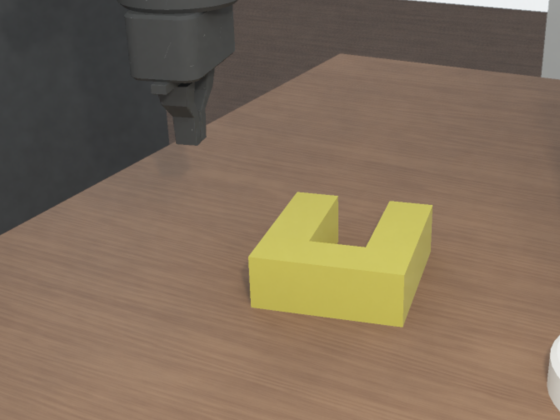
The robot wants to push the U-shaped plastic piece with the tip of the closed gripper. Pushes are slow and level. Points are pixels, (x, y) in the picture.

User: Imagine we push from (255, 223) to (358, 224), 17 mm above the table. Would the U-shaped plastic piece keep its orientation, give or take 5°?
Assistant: No
